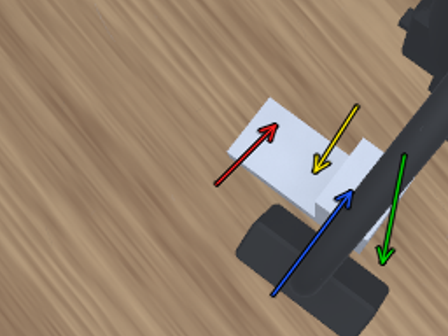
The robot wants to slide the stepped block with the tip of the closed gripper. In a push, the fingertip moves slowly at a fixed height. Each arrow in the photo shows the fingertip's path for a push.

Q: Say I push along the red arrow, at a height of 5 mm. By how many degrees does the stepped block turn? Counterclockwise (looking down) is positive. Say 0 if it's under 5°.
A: -35
